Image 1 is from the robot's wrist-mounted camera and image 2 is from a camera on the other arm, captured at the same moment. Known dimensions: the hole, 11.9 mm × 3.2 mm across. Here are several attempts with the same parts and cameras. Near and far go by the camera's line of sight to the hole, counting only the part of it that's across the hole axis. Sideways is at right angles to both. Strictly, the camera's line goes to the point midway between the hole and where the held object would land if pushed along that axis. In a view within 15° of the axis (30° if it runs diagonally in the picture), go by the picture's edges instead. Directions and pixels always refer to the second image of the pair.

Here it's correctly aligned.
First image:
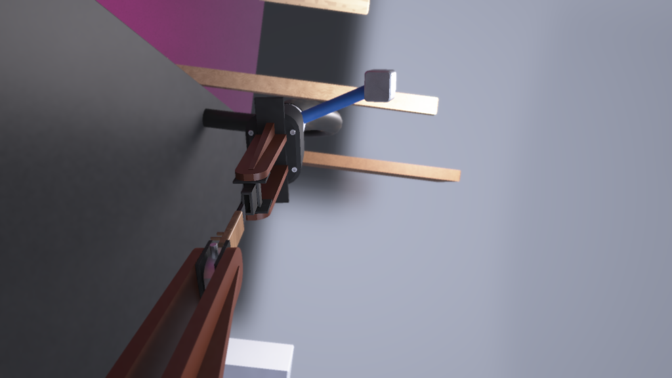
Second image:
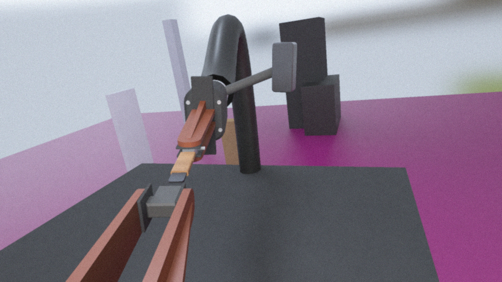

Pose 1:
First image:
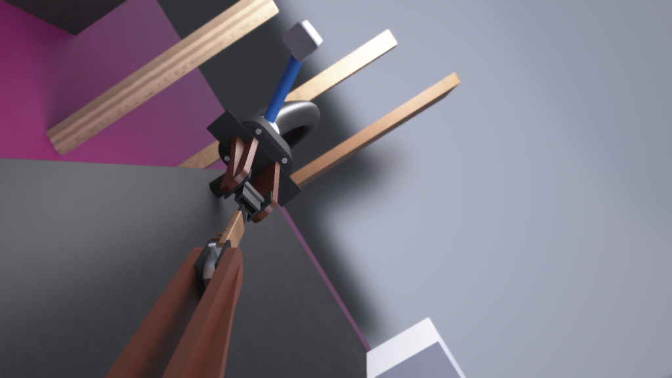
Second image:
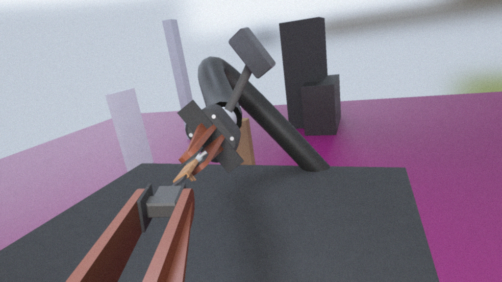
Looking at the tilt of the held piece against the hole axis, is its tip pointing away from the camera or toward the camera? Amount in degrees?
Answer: toward, 6°

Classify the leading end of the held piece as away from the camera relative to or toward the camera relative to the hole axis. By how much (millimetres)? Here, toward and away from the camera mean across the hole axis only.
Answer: away, 1 mm

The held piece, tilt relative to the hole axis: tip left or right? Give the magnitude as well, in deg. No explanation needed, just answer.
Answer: left, 6°

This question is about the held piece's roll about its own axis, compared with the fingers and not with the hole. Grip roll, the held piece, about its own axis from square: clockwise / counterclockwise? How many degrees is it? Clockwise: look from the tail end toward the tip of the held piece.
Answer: counterclockwise, 3°
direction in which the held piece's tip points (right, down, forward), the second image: [-0.02, 0.22, -0.98]
